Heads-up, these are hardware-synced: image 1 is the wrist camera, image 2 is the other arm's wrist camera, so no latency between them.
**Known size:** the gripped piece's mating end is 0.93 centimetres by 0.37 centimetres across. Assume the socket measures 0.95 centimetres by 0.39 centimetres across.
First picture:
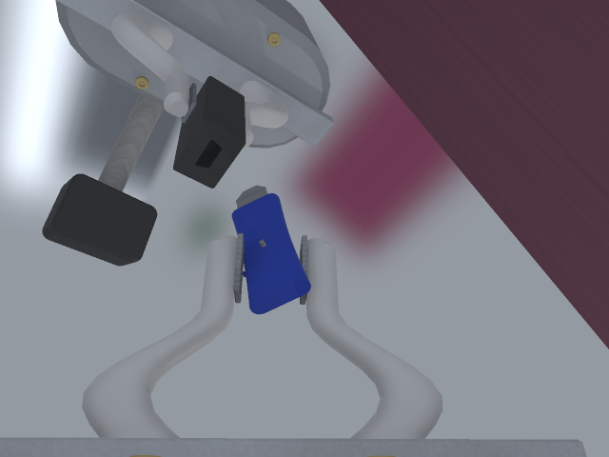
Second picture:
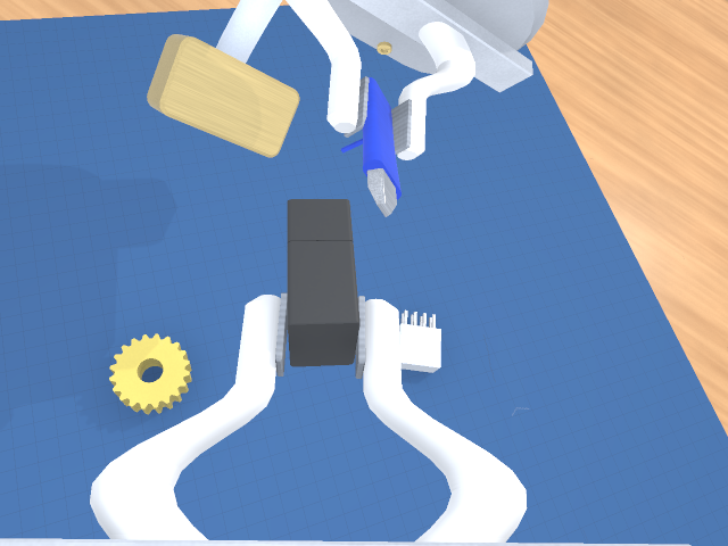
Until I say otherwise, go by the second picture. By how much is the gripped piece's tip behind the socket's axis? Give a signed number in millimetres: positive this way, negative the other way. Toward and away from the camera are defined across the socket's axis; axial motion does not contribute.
-1
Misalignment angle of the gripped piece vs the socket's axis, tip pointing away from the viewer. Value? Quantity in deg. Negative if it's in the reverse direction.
-8
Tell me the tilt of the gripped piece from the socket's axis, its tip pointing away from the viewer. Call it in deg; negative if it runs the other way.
-8
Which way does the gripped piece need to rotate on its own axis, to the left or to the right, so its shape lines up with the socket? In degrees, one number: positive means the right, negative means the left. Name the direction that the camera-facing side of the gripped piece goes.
32
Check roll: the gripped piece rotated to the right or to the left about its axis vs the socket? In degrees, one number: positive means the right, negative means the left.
-32
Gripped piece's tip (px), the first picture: (251, 190)
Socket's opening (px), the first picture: (209, 155)
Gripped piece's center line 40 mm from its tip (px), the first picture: (276, 282)
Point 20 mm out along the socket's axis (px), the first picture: (205, 197)
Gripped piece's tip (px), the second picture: (384, 209)
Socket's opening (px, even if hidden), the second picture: (318, 226)
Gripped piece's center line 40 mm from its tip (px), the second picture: (376, 108)
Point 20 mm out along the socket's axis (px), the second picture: (315, 161)
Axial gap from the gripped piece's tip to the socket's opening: 3 mm
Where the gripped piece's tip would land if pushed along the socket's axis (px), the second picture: (386, 219)
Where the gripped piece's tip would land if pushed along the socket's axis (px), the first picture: (250, 185)
